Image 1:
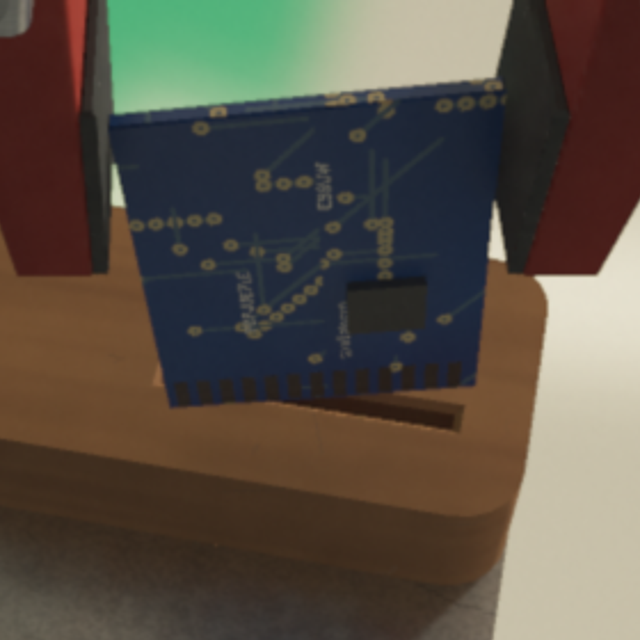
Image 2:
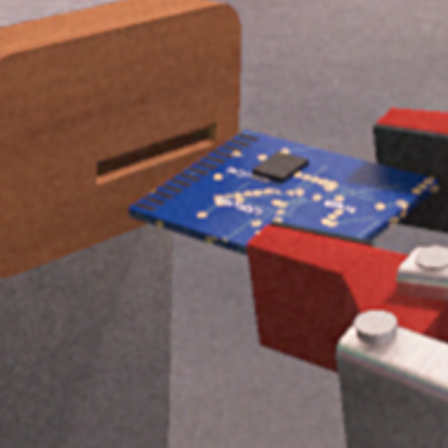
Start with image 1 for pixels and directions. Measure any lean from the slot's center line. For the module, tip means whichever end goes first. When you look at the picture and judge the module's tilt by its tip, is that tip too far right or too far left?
The tip is too far right.

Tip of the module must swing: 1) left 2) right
1

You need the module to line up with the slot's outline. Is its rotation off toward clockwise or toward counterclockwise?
It's off toward counterclockwise.

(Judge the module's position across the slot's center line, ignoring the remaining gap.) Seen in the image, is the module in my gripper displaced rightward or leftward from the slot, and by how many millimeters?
Rightward, 1.3 mm

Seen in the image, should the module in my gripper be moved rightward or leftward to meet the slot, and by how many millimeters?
Leftward, 1.3 mm

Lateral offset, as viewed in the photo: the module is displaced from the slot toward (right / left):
Right

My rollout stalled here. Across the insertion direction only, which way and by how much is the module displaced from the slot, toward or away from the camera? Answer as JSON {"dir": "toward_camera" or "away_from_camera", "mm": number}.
{"dir": "toward_camera", "mm": 2.8}

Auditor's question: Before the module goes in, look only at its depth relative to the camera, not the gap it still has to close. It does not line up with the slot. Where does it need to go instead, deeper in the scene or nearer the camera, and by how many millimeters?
Deeper in the scene, 2.8 mm
